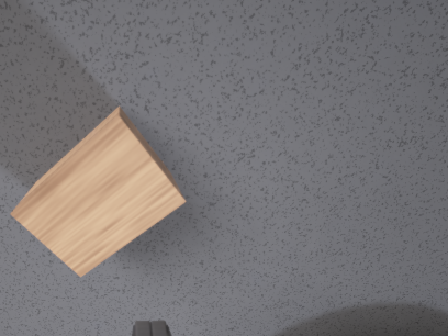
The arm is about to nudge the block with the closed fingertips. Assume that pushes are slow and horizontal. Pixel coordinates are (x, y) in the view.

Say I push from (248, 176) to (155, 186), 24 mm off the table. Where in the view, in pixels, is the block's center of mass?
(100, 190)

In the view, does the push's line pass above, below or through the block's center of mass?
Through it

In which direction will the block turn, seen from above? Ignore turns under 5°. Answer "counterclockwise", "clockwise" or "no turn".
no turn
